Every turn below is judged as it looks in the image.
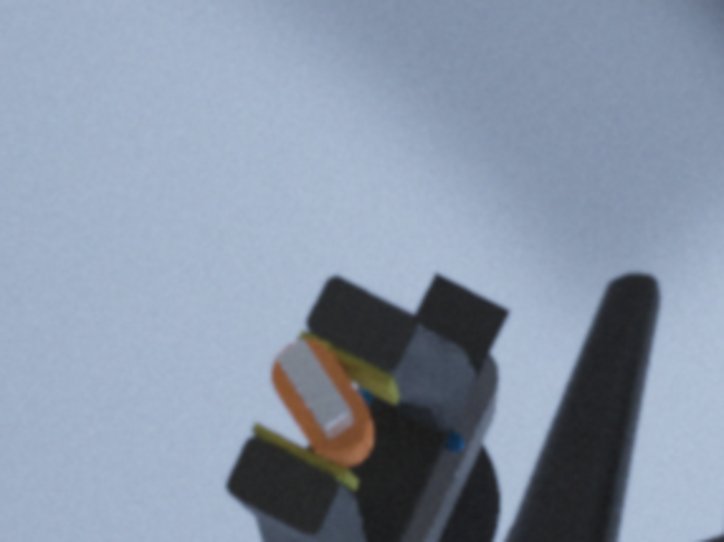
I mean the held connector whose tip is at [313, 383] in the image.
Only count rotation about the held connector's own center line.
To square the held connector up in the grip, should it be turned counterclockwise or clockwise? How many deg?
counterclockwise, 28.8°
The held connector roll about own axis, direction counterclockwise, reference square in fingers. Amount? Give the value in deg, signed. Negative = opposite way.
-28.8
